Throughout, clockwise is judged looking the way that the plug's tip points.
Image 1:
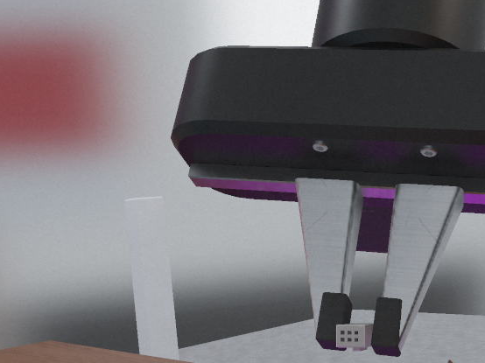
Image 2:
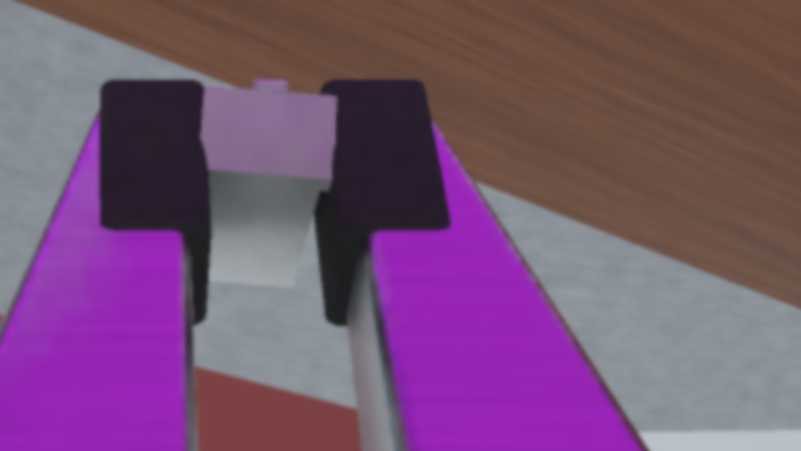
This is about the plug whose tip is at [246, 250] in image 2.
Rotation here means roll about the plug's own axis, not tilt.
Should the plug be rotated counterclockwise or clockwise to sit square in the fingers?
Counterclockwise
